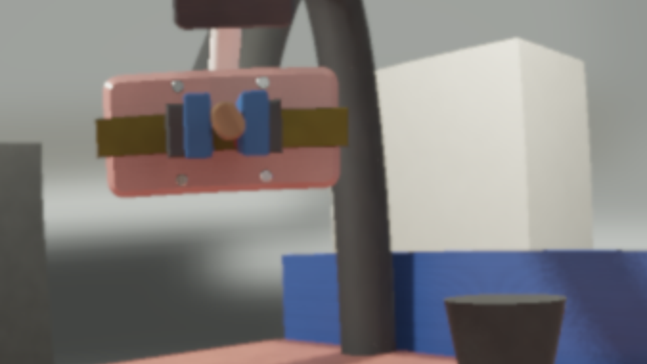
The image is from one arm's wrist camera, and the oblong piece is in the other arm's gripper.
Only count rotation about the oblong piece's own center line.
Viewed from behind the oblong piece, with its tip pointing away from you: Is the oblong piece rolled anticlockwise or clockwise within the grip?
Clockwise
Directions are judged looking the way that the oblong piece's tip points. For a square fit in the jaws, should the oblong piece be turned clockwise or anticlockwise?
Anticlockwise
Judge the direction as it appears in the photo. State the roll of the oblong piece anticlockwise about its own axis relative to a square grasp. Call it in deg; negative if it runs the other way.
25.4
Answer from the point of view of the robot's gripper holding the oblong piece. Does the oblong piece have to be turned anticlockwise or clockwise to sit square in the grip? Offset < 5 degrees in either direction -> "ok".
Anticlockwise
